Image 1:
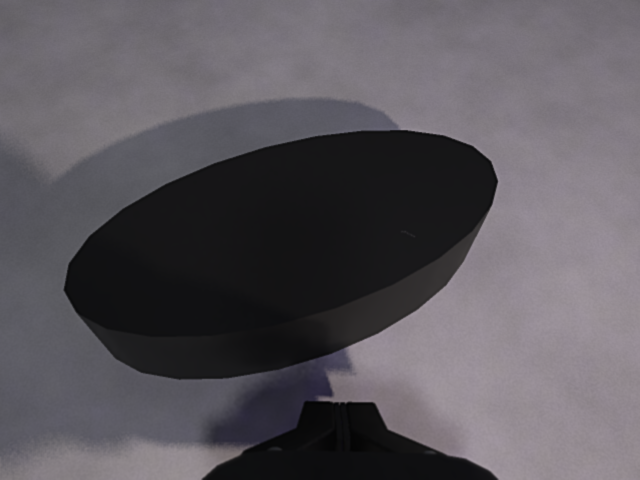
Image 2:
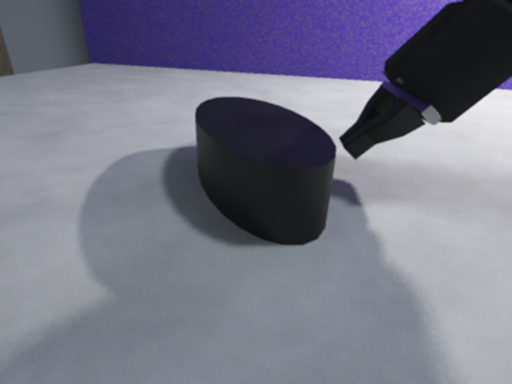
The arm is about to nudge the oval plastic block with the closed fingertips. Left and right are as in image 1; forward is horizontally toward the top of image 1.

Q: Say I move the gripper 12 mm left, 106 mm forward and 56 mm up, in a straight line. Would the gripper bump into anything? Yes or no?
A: Yes
